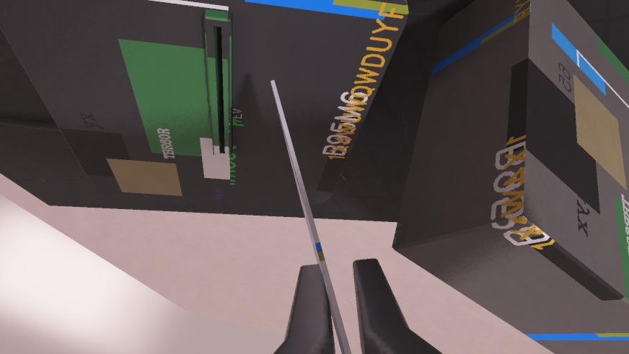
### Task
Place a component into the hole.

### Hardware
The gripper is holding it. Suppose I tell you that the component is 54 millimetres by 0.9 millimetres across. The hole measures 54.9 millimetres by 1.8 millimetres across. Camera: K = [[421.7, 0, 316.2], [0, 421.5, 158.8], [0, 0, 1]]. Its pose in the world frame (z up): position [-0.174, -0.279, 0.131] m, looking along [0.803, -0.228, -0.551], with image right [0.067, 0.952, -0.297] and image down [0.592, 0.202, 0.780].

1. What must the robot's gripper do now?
Swing the component's tail end 13 deg to the left and 7 deg further from the camera, pivoting on its tip. Twist it 15 deg clockwise, as seen from its tail end. Move the component 20.4 mm to the left and 1.4 mm nearer to the camera. Then slide it straight in.

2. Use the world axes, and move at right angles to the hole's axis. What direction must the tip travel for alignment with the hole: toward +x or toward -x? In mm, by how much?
-x, 6.2 mm

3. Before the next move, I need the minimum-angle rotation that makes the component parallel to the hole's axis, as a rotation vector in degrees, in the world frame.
[14, 3, -2]

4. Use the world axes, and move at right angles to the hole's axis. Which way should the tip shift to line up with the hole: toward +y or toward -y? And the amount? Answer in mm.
-y, 18.4 mm

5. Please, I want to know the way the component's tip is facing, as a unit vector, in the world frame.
[-0.01, -0.52, -0.85]

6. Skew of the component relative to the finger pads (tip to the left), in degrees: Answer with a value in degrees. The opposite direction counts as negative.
+10

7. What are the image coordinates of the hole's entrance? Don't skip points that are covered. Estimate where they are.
[220, 101]

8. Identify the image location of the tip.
[289, 150]

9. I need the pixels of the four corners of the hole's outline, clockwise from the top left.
[213, 28], [221, 29], [224, 152], [219, 152]

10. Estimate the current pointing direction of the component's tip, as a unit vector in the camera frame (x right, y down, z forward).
[-0.25, -0.78, 0.58]

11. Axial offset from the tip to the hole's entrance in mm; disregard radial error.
13.5 mm

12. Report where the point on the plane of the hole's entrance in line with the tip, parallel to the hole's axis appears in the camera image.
[290, 112]

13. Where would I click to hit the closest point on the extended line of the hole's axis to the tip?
[214, 140]
